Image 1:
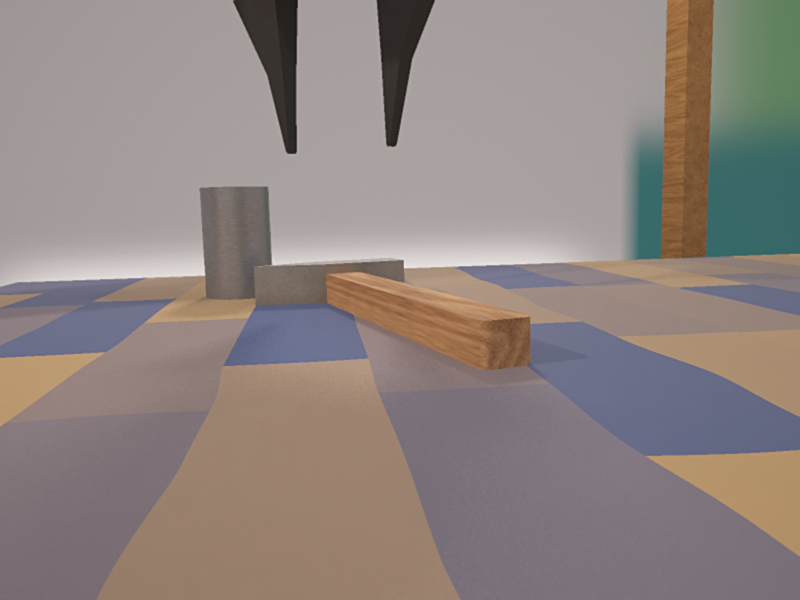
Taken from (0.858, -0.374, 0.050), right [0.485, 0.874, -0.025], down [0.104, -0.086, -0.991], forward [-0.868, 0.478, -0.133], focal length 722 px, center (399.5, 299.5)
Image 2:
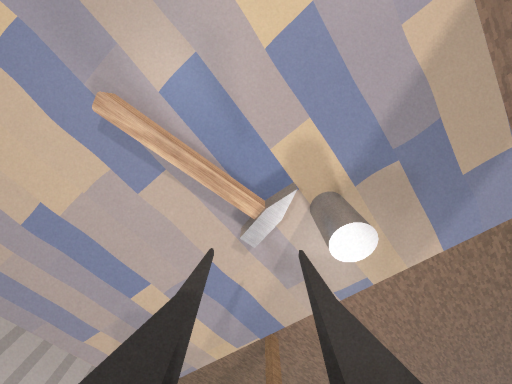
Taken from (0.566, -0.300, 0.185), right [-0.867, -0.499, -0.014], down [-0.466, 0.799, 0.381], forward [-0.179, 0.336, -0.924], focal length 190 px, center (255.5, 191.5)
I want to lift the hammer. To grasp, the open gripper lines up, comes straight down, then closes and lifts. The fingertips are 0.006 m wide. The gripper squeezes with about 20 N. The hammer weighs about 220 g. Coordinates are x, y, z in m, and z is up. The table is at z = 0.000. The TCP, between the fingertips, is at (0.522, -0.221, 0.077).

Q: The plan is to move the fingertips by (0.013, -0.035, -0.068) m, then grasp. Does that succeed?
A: No

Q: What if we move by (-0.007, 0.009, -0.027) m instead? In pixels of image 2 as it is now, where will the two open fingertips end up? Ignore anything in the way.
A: (223, 240) and (293, 241)

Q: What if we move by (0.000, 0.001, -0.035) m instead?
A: (221, 225) and (290, 227)
